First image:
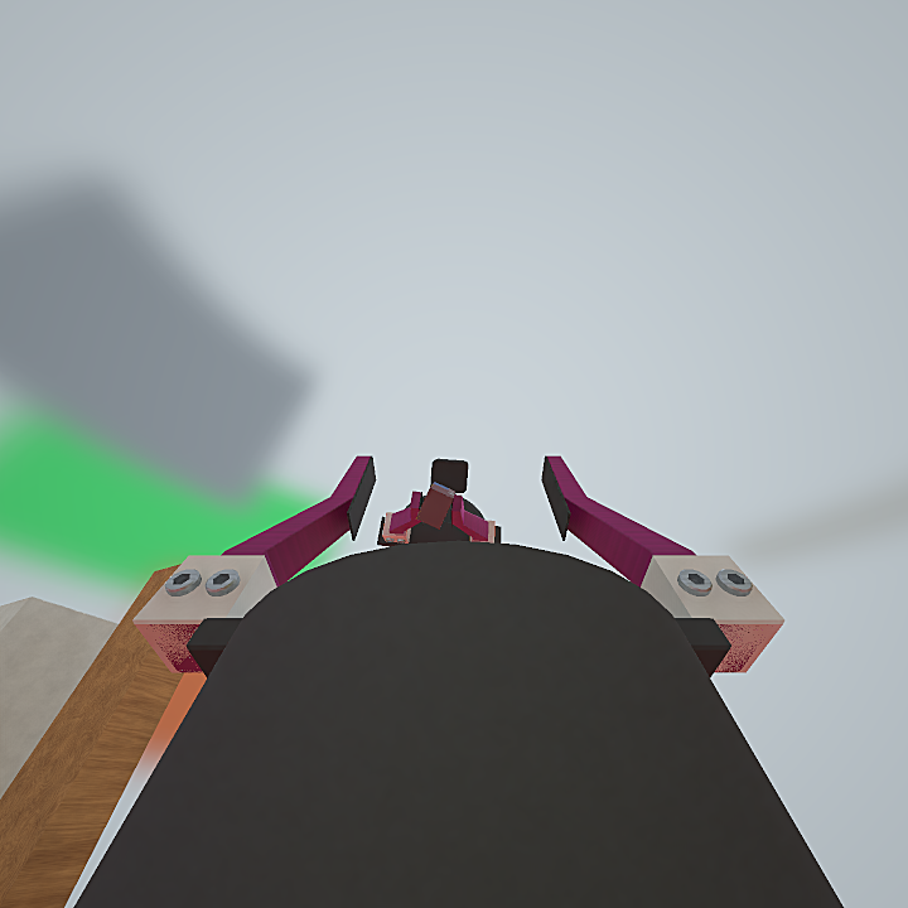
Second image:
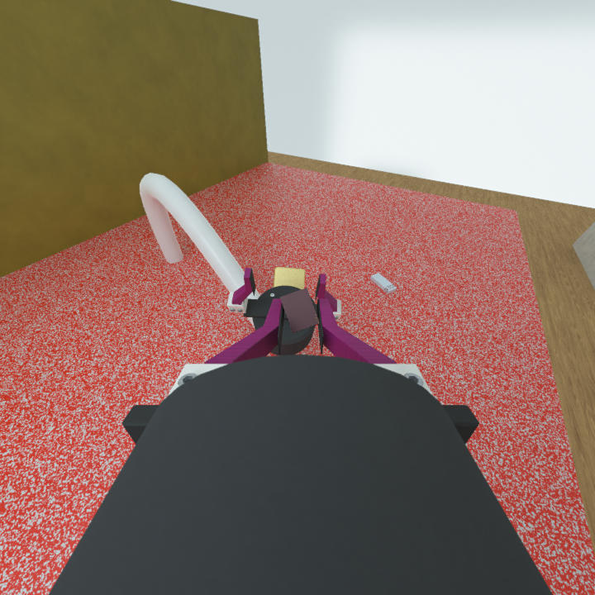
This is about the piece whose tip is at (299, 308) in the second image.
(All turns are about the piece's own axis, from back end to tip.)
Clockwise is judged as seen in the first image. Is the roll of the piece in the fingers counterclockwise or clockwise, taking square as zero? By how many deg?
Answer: 20° clockwise
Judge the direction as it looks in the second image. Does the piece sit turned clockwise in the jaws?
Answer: no
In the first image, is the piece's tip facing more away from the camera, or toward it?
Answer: toward
